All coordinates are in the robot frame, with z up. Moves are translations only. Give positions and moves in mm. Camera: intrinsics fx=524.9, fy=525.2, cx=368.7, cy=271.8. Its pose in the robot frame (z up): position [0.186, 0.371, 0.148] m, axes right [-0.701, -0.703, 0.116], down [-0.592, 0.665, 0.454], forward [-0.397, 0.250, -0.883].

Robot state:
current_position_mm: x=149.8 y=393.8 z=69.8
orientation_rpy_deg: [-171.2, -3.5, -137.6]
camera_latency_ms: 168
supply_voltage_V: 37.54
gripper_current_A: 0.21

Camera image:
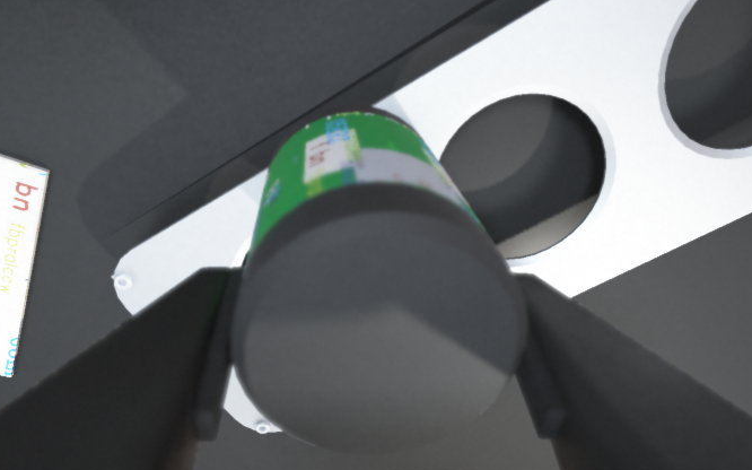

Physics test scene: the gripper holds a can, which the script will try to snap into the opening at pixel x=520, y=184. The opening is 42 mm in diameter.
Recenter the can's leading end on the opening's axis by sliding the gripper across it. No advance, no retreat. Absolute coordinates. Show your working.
Now at x=149.8 y=393.8 z=69.8
Move by x=-28.3 y=-28.9 z=2.6
x: 149.8 - 28.3 = 121.5
y: 393.8 - 28.9 = 364.9
z: 69.8 + 2.6 = 72.4
=> x=121.5 y=364.9 z=72.4

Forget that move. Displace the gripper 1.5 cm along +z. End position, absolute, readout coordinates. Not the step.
x=149.8 y=393.8 z=84.8
